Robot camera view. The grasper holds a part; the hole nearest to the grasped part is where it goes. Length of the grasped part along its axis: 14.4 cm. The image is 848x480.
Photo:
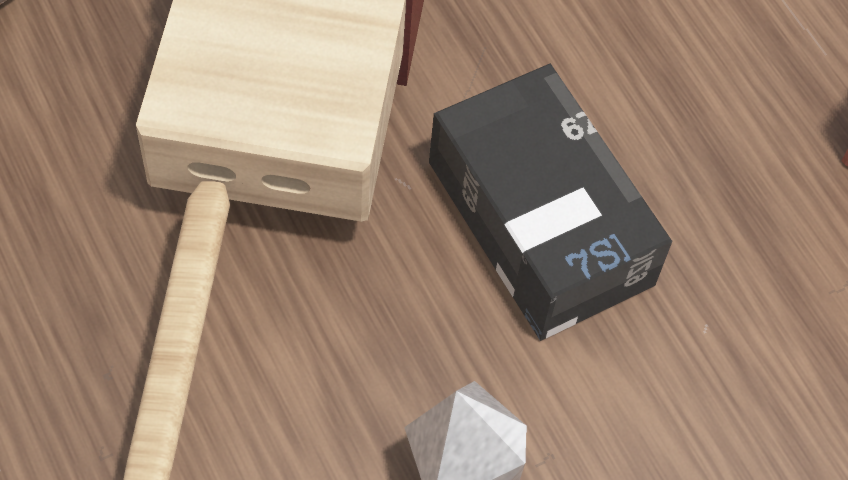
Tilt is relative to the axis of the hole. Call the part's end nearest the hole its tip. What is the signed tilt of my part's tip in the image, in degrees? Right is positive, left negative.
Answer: -1.9°
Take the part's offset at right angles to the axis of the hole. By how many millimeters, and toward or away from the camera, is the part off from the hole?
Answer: 2 mm away from the camera.
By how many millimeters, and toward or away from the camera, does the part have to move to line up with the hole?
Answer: 2 mm toward the camera.
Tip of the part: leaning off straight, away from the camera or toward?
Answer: Toward
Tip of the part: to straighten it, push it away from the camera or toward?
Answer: Away
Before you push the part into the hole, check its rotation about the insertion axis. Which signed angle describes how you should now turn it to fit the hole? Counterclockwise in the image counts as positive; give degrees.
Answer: -16.5°
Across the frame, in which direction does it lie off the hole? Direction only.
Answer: right
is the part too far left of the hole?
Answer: no
